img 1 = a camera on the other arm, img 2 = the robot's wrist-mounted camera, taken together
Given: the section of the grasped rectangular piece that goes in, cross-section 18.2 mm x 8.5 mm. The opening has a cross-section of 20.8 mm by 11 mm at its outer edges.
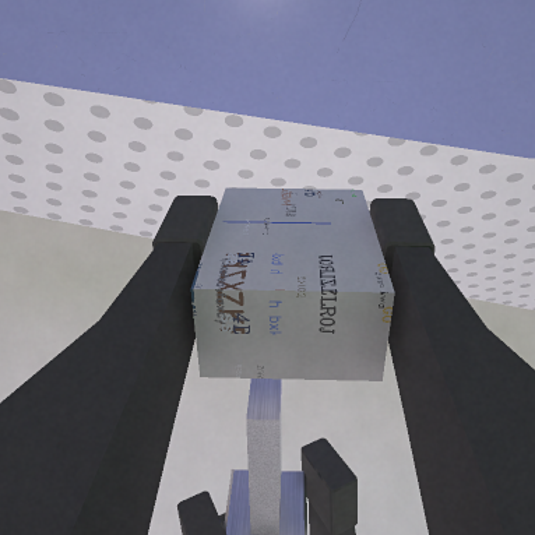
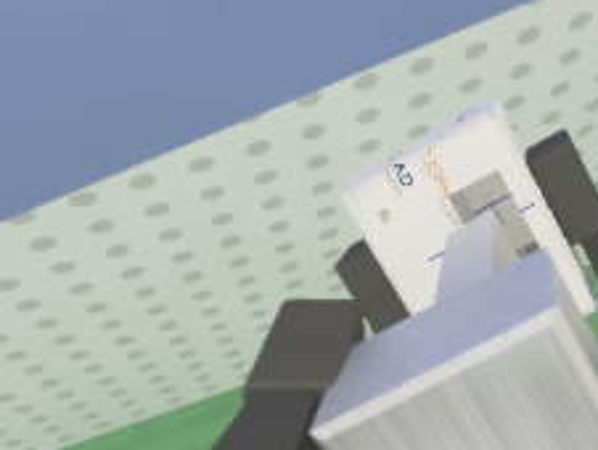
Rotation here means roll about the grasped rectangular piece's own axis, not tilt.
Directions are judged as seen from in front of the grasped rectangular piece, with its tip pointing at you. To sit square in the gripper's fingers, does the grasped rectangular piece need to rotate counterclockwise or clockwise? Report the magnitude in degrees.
Counterclockwise, 29°
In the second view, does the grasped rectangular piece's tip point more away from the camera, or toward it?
Away
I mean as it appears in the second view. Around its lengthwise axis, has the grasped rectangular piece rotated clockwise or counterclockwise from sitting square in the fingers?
Counterclockwise
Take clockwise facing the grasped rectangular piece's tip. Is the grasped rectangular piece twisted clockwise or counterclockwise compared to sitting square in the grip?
Clockwise
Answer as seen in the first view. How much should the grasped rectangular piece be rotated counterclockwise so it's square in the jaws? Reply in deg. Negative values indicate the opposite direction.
29
